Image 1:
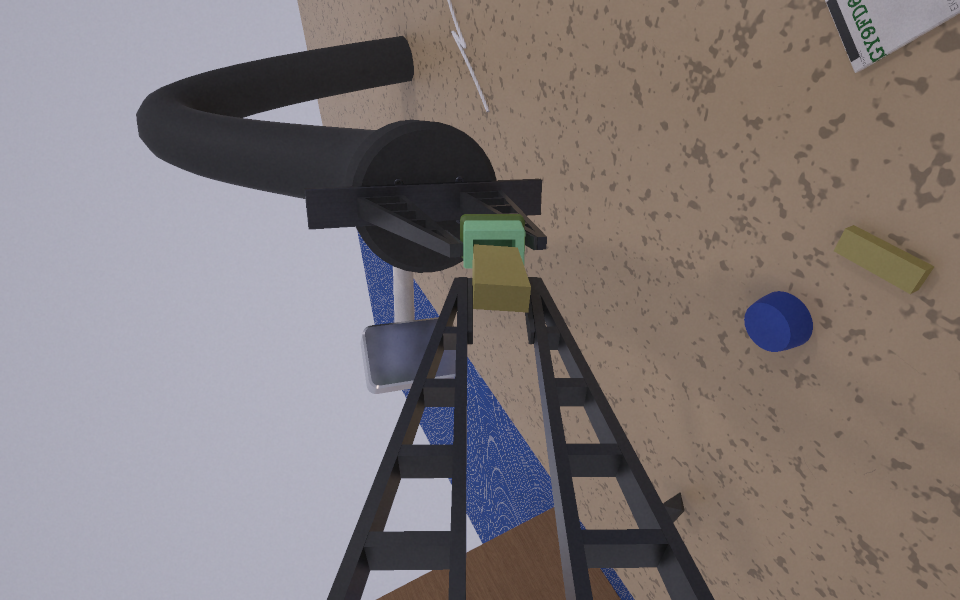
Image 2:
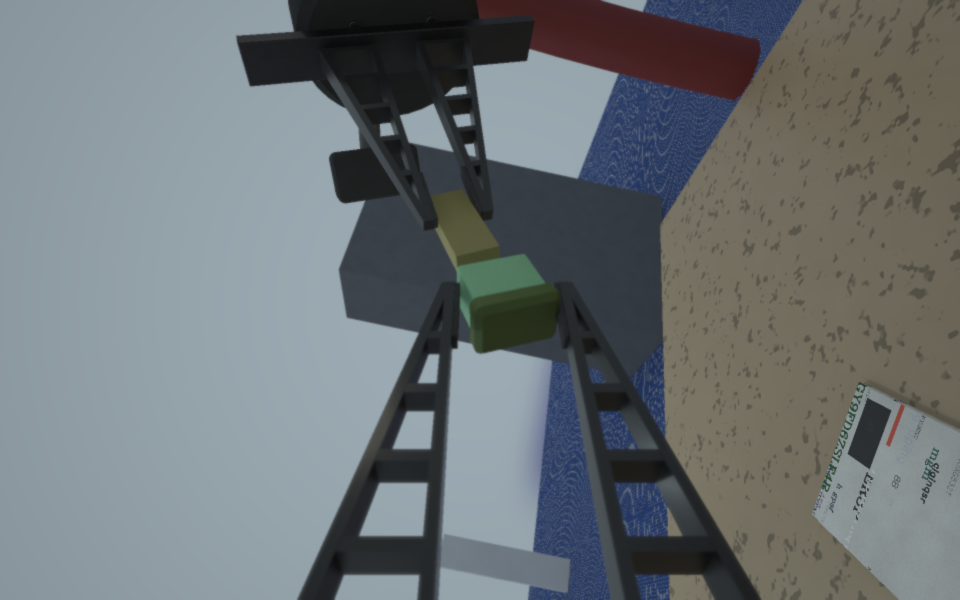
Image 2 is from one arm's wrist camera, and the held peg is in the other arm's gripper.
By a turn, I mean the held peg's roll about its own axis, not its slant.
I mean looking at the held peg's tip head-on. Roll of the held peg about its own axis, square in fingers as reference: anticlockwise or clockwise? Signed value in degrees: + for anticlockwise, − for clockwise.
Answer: 4

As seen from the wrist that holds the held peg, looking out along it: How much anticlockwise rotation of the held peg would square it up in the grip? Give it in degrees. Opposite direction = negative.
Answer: 4

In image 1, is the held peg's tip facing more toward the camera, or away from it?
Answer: Away

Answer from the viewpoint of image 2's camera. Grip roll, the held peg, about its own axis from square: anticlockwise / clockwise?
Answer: Anticlockwise
